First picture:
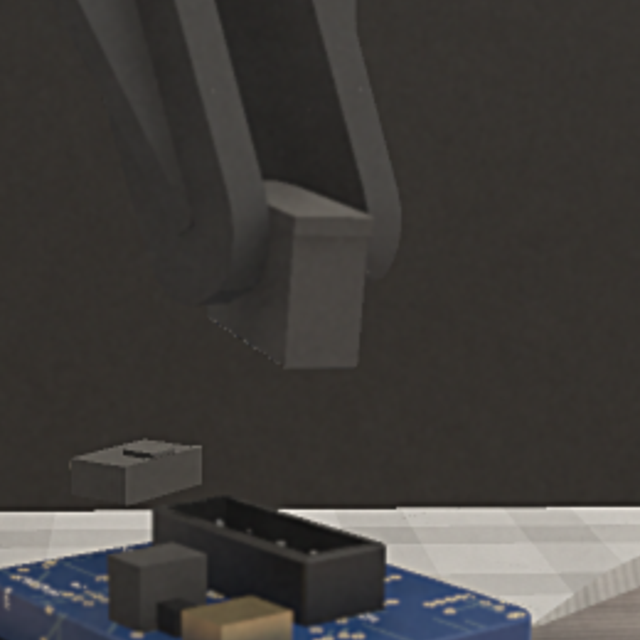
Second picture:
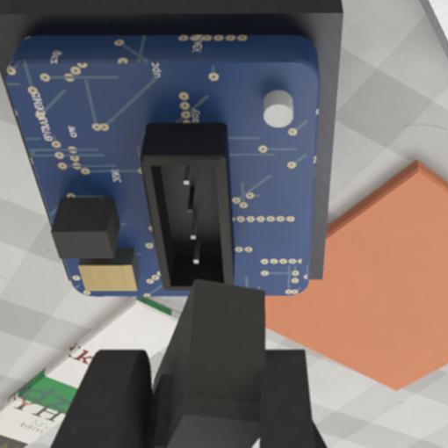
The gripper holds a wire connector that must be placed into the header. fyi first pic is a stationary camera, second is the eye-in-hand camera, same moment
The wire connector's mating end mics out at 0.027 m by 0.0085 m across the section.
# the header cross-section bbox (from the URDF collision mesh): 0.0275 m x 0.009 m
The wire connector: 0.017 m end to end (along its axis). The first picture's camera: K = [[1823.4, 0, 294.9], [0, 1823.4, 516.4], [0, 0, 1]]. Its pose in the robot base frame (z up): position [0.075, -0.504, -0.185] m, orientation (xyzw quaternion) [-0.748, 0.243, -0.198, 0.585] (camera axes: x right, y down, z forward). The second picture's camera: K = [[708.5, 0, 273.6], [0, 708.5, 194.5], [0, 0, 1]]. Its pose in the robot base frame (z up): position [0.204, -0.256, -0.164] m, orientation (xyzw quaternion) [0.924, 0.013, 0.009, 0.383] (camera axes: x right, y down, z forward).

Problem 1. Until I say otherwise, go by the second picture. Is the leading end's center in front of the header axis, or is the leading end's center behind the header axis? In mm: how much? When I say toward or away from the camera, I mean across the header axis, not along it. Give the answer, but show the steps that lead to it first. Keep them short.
The second picture: leading end at (204, 337), header at (190, 231)
The first picture: leading end at (278, 342), header at (264, 524)
Let g be the gap along the axis, d the offset away from the second picture's camera, and s the offset to the right in the second picture
s ≈ 3.2 mm
In the second picture it looks 13.6 mm out along the axis: 0.75 g + 0.67 d - 0.01 s = 13.6
In the first picture it looks 21.0 mm out along the axis: 0.97 g - 0.21 d + 0.12 s = 21.0
Solving: g = 20.7 mm, d = -2.8 mm
So: 2.8 mm in front
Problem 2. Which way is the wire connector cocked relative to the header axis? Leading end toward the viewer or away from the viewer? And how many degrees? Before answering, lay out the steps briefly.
If it were straight, the wire connector would be seen about 57° from end-on
It's seen about 61° from end-on
Its back end leans 61 - 57 = 4° away from the viewer, so its leading end points toward the viewer
So: 4° toward
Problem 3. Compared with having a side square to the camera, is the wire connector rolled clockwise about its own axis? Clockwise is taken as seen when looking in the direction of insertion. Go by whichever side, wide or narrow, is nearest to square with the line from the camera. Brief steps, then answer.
Across its leading end, its midline runs from (172, 333) to (235, 342)
Square to the camera, that would run from (171, 336) to (236, 338)
So it's rolled about 12° clockwise
So: yes
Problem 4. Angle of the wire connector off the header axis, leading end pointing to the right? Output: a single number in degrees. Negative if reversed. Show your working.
Leading end at (204, 337)
10 mm back along its center line: (200, 411)
If it were straight, that would be at (198, 408)
The difference has a component of 1.5 px to the right
At about 8.27 px/mm, that's 1.5 / 8.27 = 0.2 mm
Its back end leans asin(0.2 / 10) = 1° that way, so its leading end points to the left
So: -1
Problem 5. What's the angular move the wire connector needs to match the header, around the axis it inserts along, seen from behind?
17 degrees counterclockwise
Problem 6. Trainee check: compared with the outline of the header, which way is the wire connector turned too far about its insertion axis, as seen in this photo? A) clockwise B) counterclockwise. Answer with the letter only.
A
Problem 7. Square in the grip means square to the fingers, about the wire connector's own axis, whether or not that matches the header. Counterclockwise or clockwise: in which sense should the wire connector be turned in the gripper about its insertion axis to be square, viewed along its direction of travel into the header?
Counterclockwise
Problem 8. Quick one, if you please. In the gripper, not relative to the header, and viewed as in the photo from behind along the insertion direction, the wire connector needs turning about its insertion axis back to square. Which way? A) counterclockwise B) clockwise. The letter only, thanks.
A
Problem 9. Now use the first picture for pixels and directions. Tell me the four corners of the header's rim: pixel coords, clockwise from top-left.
(165, 507), (225, 497), (371, 542), (308, 555)
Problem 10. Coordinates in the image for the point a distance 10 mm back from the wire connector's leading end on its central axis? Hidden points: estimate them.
(284, 256)
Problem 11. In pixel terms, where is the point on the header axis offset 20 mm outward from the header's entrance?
(265, 353)
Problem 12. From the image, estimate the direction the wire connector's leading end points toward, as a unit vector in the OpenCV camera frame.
[-0.07, 0.95, 0.30]
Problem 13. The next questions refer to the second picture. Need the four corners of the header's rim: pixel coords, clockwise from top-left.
(150, 165), (215, 165), (224, 286), (170, 286)
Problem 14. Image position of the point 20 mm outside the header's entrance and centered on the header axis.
(179, 342)
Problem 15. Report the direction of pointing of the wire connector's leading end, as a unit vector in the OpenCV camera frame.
[-0.01, -0.76, 0.64]
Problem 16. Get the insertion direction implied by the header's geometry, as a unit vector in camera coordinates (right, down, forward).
[-0.01, -0.71, 0.71]
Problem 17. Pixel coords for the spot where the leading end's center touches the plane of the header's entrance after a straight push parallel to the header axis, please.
(212, 221)
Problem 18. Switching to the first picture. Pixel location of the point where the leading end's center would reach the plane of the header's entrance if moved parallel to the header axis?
(276, 516)
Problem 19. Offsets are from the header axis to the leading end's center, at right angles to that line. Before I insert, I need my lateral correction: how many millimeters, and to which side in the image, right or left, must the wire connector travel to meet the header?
1.4 mm, left
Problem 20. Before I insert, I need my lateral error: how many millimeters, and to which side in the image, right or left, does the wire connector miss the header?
1.4 mm, right
